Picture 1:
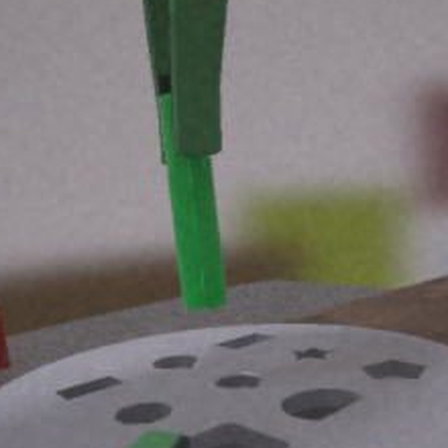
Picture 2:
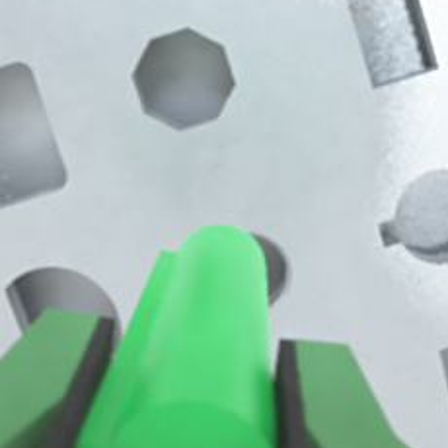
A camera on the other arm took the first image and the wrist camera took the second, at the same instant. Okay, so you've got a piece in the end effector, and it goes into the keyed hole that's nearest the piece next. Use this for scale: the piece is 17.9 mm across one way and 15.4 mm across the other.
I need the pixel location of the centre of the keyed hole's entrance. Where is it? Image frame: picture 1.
(238, 379)
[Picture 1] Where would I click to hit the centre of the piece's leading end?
(206, 304)
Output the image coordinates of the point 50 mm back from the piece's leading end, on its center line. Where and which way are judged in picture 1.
(188, 160)
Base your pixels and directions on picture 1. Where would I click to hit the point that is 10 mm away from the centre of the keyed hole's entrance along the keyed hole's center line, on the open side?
(235, 354)
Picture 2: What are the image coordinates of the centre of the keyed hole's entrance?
(246, 276)
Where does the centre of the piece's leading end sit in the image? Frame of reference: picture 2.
(219, 268)
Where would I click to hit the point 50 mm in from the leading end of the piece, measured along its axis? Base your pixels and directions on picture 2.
(203, 382)
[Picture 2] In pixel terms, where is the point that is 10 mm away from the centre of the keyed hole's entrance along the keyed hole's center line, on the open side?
(246, 292)
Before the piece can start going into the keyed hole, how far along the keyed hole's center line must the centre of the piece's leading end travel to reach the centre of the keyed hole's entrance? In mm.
31.3 mm
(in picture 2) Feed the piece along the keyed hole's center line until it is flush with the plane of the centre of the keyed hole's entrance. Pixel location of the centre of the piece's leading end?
(224, 221)
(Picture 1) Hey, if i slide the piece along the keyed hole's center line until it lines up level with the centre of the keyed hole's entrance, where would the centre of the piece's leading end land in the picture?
(214, 389)
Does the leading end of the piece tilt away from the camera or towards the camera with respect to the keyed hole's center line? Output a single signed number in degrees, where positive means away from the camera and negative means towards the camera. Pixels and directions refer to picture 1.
+1
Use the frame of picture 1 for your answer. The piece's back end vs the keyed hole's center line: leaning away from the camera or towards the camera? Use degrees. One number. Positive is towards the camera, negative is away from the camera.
+1
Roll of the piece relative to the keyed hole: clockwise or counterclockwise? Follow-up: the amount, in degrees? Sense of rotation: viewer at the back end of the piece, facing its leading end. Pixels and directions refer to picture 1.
Clockwise, 24°
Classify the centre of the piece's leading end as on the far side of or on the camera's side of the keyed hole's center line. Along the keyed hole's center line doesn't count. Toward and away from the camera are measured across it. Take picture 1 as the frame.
Camera's side
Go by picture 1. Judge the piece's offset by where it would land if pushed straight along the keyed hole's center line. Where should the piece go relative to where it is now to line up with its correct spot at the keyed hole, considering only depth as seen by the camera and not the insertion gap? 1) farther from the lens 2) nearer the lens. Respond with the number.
1
